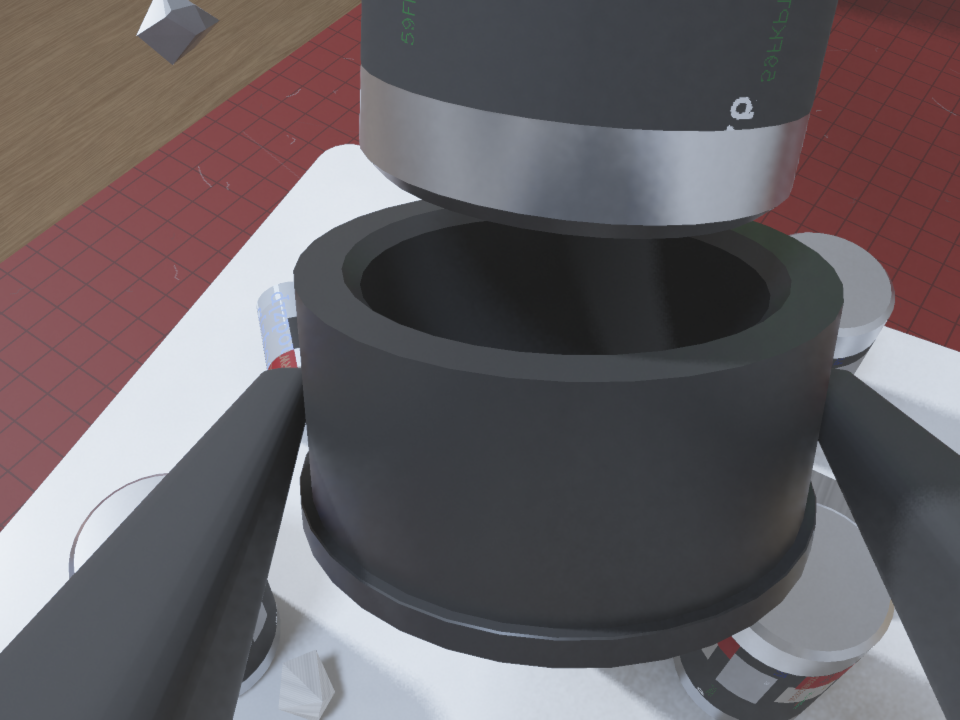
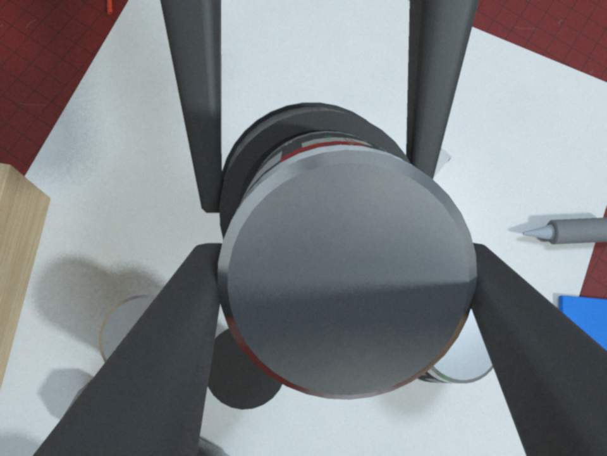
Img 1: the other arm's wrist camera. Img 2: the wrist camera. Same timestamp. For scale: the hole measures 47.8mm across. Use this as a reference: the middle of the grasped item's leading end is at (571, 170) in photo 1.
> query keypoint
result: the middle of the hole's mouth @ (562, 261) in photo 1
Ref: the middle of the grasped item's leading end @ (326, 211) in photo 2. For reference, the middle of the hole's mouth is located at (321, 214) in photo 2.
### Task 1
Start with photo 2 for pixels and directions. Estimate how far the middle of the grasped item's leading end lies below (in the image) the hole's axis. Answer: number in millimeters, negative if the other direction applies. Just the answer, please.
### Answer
-3.3
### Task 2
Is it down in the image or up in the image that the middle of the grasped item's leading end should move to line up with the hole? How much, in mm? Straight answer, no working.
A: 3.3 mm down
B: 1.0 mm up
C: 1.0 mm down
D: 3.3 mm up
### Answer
A
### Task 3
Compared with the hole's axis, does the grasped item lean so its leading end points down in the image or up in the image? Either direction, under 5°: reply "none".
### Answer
none
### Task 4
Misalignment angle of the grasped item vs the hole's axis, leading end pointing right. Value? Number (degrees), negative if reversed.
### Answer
4
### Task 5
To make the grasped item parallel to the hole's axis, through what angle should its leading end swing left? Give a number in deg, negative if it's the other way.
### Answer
4
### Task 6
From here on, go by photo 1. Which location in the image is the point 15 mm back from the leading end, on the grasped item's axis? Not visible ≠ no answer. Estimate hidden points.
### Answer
(589, 27)
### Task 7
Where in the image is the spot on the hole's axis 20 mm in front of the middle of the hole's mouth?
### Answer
(570, 87)
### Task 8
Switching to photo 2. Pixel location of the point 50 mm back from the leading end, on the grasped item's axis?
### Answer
(340, 256)
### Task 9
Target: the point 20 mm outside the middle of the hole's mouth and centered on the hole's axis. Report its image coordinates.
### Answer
(330, 230)
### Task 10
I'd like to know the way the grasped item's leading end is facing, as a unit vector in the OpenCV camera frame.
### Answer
[-0.02, -0.21, 0.98]
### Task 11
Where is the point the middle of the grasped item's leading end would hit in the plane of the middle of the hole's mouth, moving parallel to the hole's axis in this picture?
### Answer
(321, 203)
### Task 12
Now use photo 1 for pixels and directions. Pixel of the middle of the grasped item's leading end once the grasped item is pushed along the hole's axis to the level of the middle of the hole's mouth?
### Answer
(566, 270)
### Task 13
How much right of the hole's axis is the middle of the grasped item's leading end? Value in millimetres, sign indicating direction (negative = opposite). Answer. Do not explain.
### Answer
0.5
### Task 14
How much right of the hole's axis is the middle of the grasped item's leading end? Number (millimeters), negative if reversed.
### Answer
0.5
